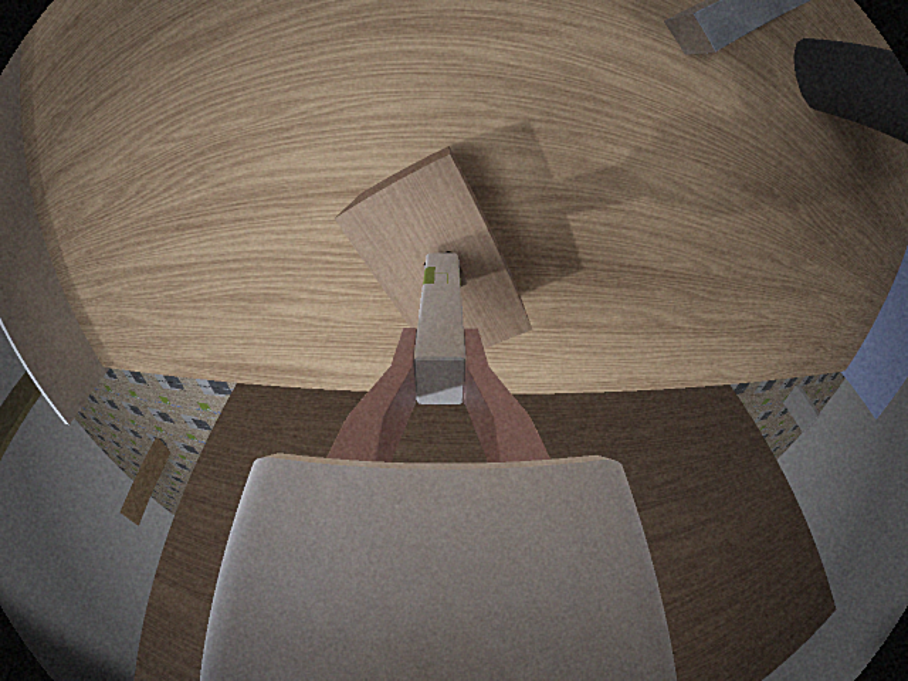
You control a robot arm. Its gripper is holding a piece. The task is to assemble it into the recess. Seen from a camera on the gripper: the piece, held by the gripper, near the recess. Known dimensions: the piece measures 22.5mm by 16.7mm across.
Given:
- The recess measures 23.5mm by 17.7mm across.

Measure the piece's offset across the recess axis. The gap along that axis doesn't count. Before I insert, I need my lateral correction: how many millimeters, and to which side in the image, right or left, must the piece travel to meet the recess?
2.0 mm, right
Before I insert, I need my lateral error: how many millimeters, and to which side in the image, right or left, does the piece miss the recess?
2.0 mm, left
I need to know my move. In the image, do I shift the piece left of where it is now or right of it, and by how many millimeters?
Right of it, 2.0 mm
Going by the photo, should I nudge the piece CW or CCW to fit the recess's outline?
Nudge it 27° CCW.
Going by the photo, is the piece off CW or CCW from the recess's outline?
It's off 27° CW.
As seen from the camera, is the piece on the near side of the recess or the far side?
near
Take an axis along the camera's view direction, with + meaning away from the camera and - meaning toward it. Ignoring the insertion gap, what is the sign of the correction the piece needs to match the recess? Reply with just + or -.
+
